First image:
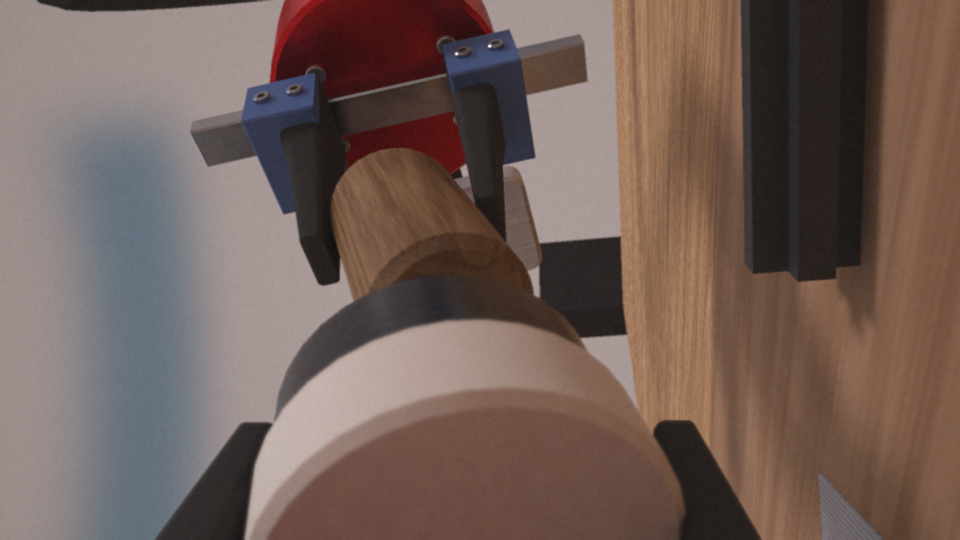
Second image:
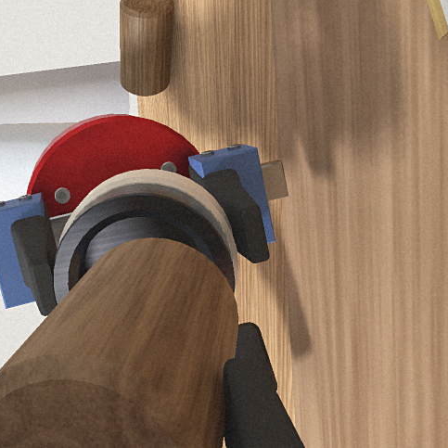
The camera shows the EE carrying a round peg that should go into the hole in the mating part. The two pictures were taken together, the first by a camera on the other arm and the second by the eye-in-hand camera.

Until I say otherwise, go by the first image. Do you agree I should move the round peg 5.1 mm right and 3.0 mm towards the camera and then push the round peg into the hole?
Not yet. That move goes the wrong way. Swing the round peg's rear end 6° right, pivoting on its leading end. Move the round peg 5.1 mm left and 3.0 mm towards the camera. Then push it straight in.
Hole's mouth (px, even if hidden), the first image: (440, 416)
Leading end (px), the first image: (454, 320)
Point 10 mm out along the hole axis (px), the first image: (431, 372)
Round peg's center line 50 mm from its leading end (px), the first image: (397, 214)
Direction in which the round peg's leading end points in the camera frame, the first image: [0.29, 0.40, -0.87]
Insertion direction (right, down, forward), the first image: [0.19, 0.44, -0.88]
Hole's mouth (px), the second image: (141, 283)
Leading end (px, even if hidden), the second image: (157, 312)
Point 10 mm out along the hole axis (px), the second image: (138, 298)
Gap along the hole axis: 27.1 mm
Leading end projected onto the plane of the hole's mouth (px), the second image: (164, 269)
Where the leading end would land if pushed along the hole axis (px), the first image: (484, 424)
